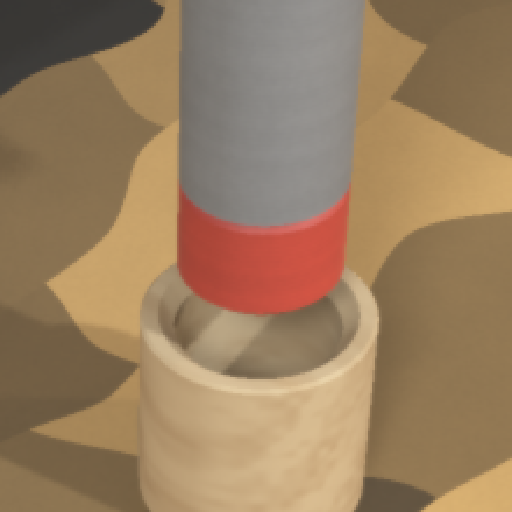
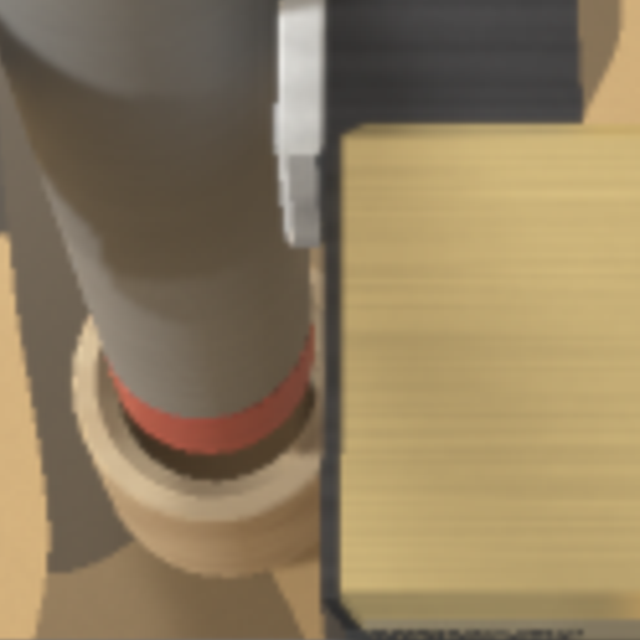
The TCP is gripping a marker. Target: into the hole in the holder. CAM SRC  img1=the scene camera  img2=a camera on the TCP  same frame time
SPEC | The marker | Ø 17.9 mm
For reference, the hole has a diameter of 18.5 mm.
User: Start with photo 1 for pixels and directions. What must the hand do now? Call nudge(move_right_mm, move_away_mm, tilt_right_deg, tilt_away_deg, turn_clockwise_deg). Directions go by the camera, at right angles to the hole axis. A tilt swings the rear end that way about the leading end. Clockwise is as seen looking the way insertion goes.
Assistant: nudge(0.1, -0.1, 0, 0, 0)
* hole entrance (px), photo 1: (258, 312)
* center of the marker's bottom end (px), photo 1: (260, 267)
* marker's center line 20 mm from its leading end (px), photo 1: (267, 110)
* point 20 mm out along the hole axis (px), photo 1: (266, 161)
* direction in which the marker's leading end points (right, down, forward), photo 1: [0.06, 0.66, 0.75]
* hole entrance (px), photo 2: (216, 371)
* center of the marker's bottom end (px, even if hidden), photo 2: (213, 351)
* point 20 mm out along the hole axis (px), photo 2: (202, 304)
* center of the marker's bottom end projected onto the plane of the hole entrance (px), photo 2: (217, 371)
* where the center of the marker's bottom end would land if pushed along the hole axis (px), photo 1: (257, 312)
